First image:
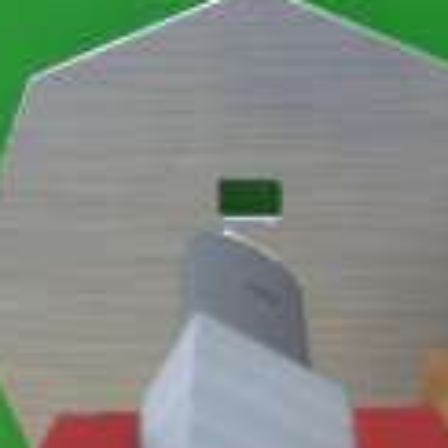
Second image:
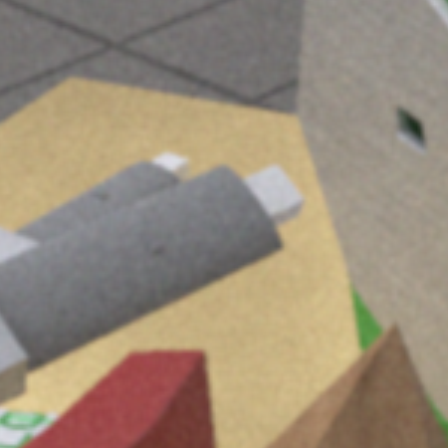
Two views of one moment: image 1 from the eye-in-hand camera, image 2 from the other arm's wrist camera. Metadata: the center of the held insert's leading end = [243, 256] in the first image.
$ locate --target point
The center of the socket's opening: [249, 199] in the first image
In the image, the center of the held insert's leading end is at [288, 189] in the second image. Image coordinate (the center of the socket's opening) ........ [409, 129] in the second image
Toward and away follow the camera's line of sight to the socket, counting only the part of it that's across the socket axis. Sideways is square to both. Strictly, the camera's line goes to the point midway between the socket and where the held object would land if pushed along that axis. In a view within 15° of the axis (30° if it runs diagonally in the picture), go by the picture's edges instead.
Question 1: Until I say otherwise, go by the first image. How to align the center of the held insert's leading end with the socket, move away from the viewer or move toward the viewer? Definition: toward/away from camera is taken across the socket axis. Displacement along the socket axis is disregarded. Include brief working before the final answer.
The first image: leading end at [243, 256], socket at [249, 199]
The second image: leading end at [288, 189], socket at [409, 129]
Let g be the gap along the axis, d the offset away from the first image's camera, and s the offset to the right in the first image
s ≈ 2.2 mm
In the first image it looks 6.3 mm out along the axis: 0.26 g + 0.96 d - 0.02 s = 6.3
In the second image it looks 18.6 mm out along the axis: 0.91 g + 0.34 d - 0.24 s = 18.6
Solving: g = 20.6 mm, d = 1.0 mm
Answer: Toward
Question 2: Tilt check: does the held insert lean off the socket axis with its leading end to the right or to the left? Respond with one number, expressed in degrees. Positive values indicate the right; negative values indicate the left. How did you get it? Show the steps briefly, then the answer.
Leading end at [243, 256]
50 mm back along its center line: [245, 422]
If it were straight, that would be at [177, 411]
The difference has a component of 66.6 px to the right
At about 11.37 px/mm, that's 66.6 / 11.37 = 5.9 mm
Its tail end leans asin(5.9 / 50) = 7° that way, so its leading end points to the left
Answer: -7
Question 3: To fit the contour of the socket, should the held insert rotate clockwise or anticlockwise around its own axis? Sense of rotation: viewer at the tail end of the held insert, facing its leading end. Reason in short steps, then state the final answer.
Across its leading end, its midline runs from [217, 242] to [268, 270]
Matched to the socket, that would run from [213, 256] to [272, 255]
So it's rolled about 31° clockwise
Answer: Anticlockwise
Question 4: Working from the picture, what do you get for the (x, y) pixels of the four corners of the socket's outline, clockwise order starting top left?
[218, 180], [279, 180], [280, 218], [219, 217]
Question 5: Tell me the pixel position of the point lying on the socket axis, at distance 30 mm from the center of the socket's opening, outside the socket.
[218, 264]
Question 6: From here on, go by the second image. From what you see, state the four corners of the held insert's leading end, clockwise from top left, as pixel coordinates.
[277, 163], [305, 200], [300, 216], [272, 179]
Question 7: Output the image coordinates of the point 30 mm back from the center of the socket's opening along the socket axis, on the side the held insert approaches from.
[219, 196]
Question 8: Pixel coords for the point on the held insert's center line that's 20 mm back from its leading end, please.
[160, 249]
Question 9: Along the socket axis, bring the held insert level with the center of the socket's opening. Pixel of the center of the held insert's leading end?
[416, 143]
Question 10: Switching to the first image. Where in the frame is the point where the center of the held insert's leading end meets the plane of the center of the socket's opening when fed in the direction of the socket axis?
[261, 212]
